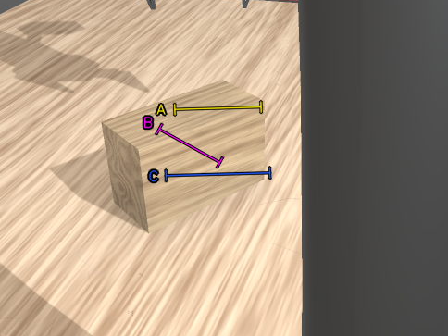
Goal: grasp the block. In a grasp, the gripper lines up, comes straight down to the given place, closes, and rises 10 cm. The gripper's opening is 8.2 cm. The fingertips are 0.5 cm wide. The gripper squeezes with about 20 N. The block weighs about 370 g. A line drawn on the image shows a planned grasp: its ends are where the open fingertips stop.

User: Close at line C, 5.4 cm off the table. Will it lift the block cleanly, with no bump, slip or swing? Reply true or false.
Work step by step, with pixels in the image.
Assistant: Open fingertips: [166, 175] and [269, 172]
Way in: a finger hits the block at [153, 143].
Answer: false
